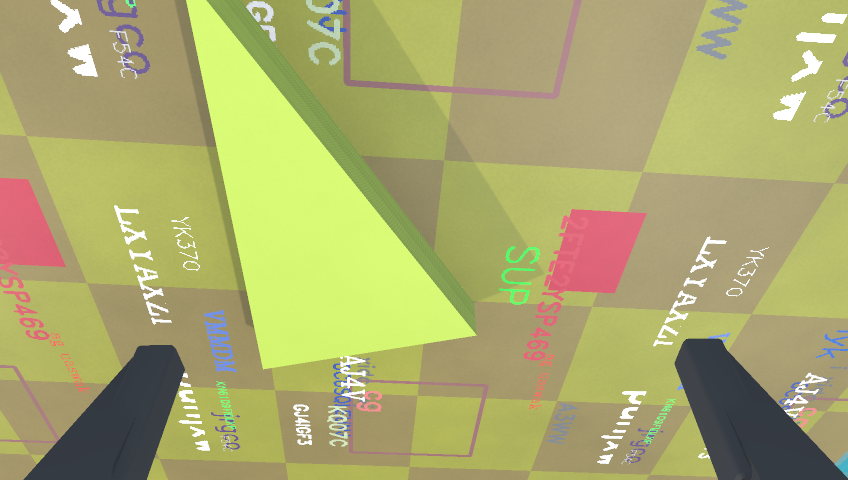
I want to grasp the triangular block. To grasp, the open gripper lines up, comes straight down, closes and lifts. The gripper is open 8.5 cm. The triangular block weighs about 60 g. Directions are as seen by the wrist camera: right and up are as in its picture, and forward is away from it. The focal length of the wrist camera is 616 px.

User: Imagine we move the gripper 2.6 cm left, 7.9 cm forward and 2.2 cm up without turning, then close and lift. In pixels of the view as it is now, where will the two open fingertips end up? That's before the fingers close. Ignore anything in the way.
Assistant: [197, 233] and [480, 230]

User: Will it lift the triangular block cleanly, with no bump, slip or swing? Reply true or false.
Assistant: true

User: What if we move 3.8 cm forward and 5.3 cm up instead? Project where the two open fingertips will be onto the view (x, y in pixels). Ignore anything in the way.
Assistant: [245, 100] and [610, 94]

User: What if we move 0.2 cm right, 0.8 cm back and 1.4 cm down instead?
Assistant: [172, 452] and [710, 446]
